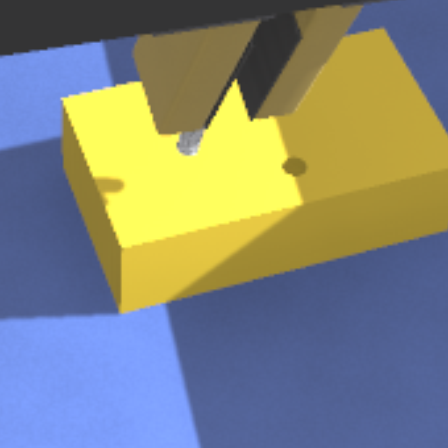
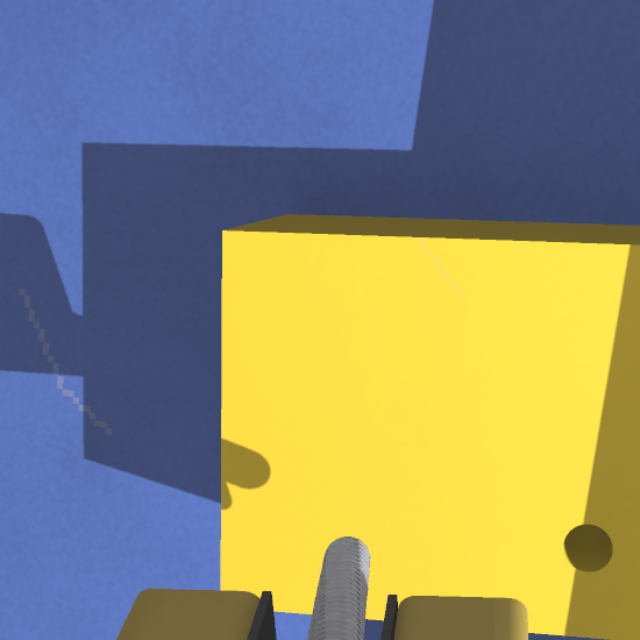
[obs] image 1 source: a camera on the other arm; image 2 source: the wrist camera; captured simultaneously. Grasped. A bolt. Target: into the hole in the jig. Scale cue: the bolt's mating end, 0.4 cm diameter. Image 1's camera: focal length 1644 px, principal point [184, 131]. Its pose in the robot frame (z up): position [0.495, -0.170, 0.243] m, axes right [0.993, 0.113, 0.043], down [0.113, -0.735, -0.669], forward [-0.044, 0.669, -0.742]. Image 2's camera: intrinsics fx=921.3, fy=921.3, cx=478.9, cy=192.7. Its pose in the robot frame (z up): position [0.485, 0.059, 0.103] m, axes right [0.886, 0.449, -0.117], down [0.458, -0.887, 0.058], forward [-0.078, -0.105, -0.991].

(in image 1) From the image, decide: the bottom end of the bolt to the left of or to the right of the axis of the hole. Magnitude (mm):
Left, 19.2 mm
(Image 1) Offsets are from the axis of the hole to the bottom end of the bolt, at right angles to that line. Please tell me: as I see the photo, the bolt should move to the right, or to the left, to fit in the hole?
To the right
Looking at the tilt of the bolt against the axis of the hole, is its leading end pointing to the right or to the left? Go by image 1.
Left
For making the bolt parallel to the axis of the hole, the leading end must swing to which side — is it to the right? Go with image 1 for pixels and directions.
Yes
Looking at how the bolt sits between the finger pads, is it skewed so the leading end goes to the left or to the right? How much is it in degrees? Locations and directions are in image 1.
Unclear from this view: probably between 15 deg left and 14 deg right. I'd look again from closer, or from another side.
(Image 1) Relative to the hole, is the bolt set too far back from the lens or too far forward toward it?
Too far forward toward the lens, 6.8 mm.
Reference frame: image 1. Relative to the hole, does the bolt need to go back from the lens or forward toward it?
Back from the lens, 6.8 mm.
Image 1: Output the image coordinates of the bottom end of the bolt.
[187, 148]
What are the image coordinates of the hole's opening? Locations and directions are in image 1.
[294, 166]
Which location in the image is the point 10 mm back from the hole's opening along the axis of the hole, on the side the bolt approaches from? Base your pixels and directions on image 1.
[299, 129]
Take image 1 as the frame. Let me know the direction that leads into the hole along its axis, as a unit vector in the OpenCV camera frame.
[-0.04, 0.67, 0.74]
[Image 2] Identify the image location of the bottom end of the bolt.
[347, 557]
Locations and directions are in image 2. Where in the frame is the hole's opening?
[588, 548]
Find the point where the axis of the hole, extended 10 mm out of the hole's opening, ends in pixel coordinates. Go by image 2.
[588, 602]
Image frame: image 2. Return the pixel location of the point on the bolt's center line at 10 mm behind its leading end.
[338, 620]
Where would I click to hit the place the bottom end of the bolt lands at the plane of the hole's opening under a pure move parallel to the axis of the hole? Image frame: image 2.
[373, 512]
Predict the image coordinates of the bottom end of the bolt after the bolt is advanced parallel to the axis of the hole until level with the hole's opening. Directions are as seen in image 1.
[184, 184]
